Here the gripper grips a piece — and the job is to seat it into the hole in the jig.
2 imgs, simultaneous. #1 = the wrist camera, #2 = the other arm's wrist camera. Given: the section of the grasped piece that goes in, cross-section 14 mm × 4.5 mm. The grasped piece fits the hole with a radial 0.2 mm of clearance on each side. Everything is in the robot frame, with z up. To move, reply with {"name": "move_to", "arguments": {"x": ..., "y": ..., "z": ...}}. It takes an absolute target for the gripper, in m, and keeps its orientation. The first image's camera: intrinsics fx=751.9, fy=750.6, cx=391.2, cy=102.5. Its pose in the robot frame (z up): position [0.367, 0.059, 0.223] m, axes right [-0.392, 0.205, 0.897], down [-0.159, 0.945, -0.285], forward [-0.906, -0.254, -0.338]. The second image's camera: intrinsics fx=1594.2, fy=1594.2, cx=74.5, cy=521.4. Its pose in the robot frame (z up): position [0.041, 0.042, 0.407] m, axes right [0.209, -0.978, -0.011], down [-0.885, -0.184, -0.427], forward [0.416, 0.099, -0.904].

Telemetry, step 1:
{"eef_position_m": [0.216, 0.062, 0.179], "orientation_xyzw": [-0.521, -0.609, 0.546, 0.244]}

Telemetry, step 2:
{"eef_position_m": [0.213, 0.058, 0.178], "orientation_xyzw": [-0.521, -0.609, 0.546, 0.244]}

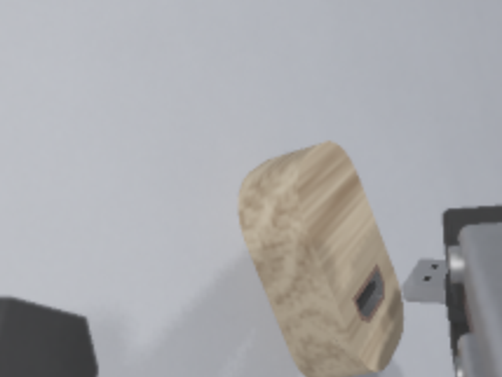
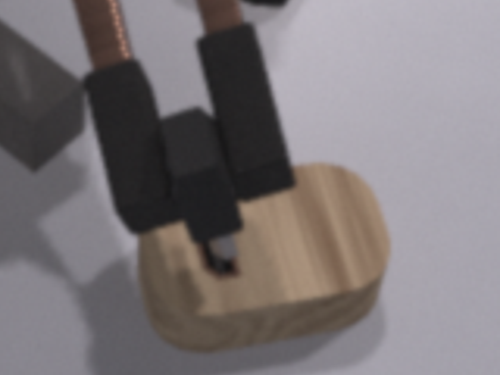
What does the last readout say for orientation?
[-0.521, -0.609, 0.546, 0.244]

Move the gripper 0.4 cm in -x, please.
{"name": "move_to", "arguments": {"x": 0.209, "y": 0.058, "z": 0.178}}
